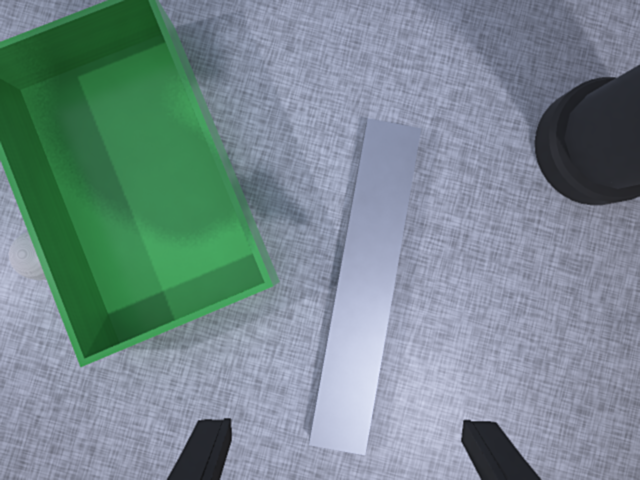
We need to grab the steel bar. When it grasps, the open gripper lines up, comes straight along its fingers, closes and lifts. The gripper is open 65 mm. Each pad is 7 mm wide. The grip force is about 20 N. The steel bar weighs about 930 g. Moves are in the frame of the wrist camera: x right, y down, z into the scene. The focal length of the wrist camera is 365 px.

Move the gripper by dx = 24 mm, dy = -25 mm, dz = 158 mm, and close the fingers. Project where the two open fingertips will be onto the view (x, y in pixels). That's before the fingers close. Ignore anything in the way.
(318, 279) and (409, 280)

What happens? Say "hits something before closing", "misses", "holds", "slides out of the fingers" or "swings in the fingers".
holds
